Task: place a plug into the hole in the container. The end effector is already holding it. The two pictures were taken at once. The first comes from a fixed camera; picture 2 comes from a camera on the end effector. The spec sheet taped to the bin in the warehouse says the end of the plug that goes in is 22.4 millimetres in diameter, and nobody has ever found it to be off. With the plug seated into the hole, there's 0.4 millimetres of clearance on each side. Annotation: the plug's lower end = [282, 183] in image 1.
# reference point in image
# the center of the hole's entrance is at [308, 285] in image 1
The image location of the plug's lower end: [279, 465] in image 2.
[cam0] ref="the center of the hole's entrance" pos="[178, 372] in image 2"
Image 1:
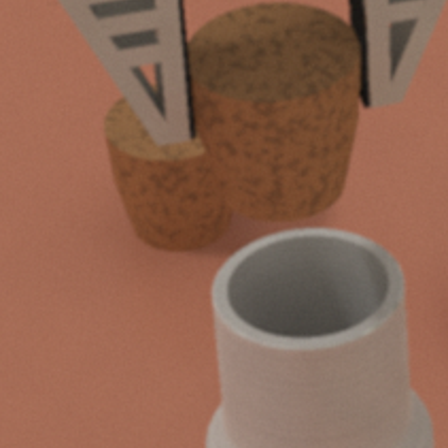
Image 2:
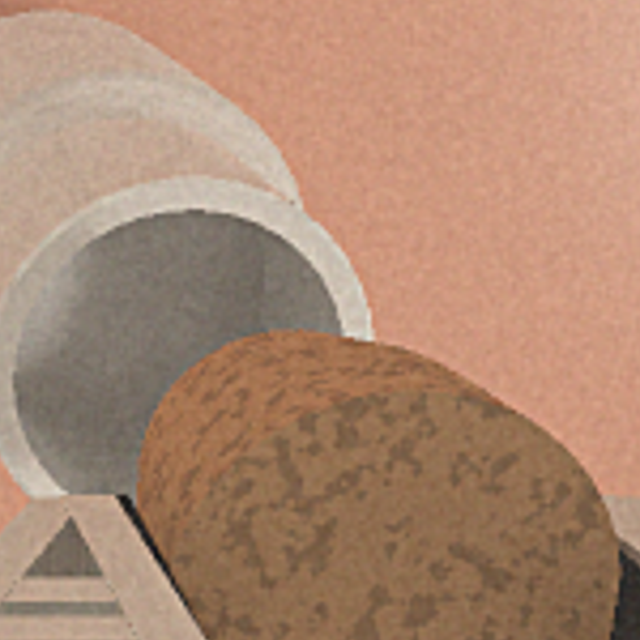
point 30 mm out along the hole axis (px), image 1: [295, 115]
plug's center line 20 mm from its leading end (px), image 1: [273, 66]
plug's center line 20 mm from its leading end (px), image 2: [375, 590]
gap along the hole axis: 18.4 mm
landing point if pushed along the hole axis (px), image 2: [212, 378]
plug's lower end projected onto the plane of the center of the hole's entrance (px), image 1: [290, 287]
